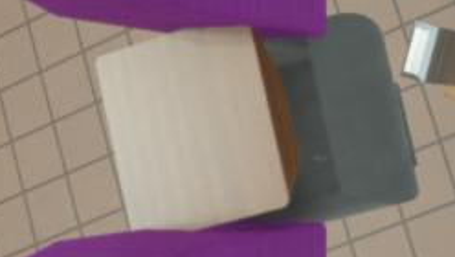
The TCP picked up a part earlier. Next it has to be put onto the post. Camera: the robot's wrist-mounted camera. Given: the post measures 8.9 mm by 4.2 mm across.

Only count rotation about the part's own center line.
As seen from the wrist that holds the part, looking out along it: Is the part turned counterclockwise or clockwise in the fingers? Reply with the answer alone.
counterclockwise

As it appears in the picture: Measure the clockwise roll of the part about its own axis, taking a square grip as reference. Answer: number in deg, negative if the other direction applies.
-14

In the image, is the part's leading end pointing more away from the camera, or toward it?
away
